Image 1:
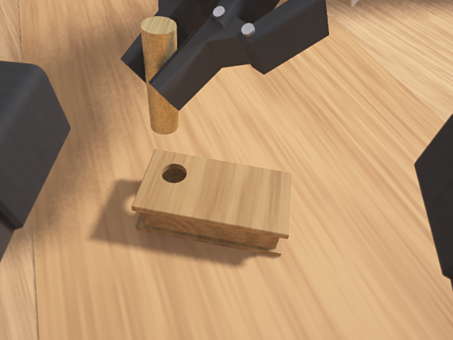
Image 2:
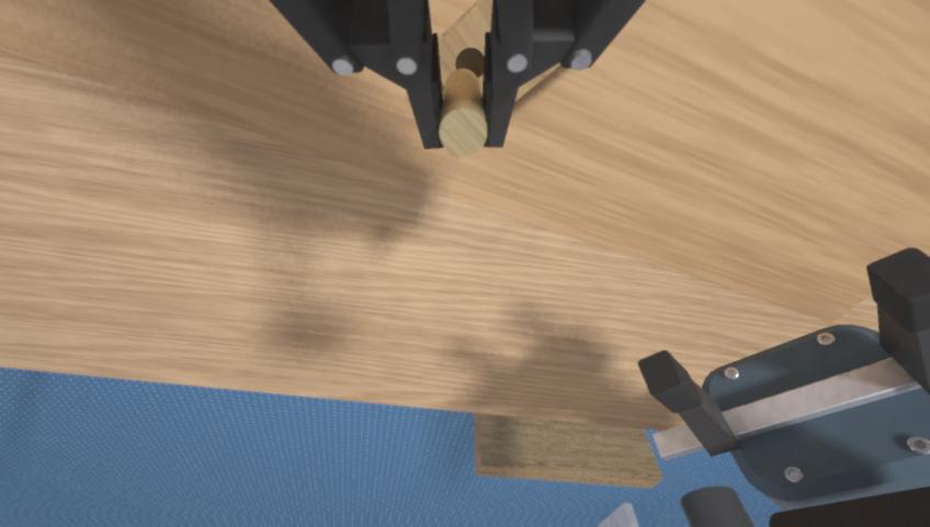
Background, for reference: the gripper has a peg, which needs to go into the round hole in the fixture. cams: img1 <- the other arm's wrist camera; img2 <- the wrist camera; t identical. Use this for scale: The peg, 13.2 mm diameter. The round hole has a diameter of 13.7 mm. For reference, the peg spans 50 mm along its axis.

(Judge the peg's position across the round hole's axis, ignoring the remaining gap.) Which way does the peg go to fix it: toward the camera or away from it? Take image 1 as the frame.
Toward the camera, 2.3 mm.

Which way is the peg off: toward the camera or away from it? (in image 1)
Away from the camera, 2.3 mm.

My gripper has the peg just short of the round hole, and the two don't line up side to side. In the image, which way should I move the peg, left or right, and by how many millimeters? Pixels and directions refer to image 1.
Right, 3.5 mm

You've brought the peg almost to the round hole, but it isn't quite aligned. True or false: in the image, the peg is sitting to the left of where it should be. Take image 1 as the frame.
True
